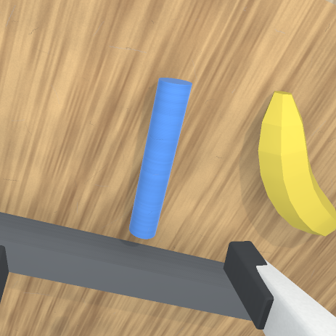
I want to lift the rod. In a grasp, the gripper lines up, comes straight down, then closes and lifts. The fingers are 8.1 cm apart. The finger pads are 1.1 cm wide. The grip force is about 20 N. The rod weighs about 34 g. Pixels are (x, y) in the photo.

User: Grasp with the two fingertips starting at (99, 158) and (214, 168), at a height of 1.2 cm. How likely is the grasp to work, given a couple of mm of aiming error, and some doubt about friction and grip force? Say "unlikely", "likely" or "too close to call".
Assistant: too close to call
